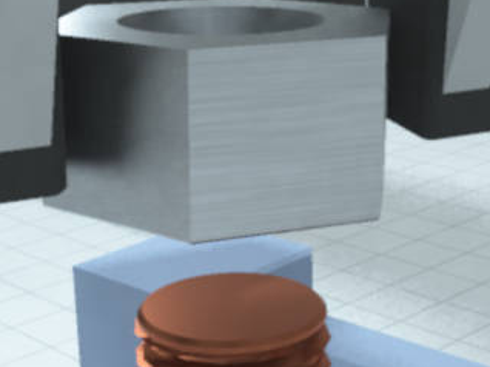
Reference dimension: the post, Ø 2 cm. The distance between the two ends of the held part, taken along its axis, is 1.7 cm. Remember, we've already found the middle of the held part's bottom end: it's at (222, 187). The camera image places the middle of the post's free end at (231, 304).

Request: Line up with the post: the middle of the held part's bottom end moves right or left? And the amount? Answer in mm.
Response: Right, 0.5 mm
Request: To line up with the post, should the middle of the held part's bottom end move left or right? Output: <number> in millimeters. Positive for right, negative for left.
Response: 0.5
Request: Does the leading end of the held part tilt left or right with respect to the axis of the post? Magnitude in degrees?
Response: Left, 2°
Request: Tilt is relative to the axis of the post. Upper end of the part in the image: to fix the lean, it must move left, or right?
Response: left
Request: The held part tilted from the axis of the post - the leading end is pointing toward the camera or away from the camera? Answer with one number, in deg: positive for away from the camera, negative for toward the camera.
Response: -1
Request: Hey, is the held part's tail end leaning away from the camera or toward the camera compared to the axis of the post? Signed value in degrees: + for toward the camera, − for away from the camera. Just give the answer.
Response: -1
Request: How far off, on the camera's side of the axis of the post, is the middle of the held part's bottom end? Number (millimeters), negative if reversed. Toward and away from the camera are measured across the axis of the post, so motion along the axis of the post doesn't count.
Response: -3.7
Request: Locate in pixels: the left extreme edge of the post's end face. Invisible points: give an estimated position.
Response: (142, 307)
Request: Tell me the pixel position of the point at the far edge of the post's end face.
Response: (230, 272)
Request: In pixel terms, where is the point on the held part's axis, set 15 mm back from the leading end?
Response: (221, 39)
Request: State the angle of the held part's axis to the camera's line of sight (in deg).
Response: 74°
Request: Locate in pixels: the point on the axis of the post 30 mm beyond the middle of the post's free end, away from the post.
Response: (221, 5)
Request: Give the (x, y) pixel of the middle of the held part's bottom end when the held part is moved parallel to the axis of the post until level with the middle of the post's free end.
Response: (226, 290)
